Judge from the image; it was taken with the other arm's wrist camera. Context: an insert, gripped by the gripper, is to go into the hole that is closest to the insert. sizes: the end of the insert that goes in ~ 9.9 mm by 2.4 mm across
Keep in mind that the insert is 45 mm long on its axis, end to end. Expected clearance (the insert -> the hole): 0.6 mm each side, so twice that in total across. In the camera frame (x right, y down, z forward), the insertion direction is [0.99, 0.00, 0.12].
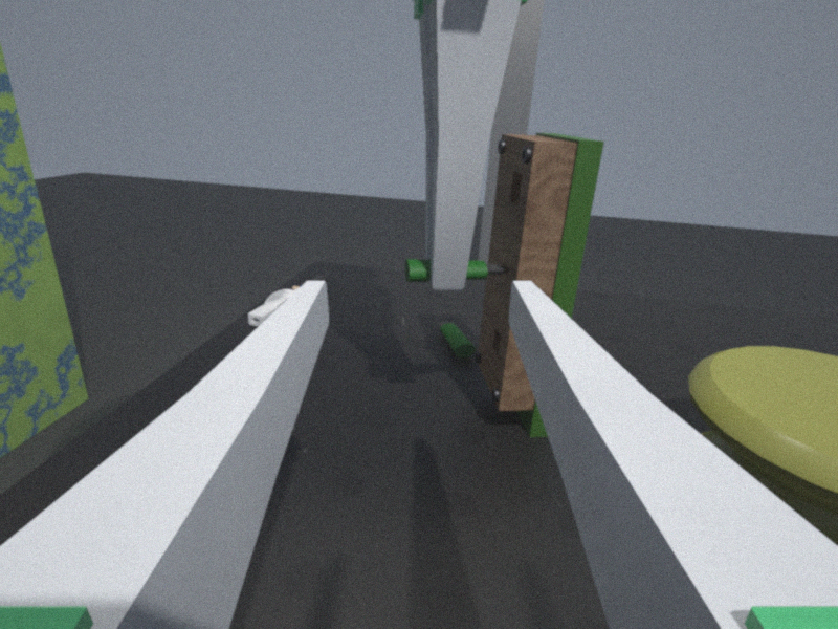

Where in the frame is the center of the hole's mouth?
(505, 270)

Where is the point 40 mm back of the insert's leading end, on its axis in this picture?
(417, 270)

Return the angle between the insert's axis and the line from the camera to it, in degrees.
70°

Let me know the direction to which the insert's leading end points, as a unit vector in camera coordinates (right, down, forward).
[0.98, -0.03, 0.18]

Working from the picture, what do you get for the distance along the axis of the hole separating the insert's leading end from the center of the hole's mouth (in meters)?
0.0018 m

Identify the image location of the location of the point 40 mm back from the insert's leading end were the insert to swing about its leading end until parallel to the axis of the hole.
(416, 268)

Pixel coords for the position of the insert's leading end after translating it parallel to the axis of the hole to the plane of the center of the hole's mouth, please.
(507, 269)

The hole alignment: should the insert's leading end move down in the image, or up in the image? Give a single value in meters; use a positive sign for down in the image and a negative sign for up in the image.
0.0001

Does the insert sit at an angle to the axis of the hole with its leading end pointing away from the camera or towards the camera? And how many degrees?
Away, 4°

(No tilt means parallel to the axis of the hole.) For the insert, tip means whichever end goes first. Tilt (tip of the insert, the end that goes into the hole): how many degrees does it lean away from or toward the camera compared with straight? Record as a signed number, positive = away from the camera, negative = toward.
4°

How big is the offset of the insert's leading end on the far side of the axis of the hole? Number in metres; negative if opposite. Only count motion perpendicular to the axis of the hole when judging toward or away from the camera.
-0.0023
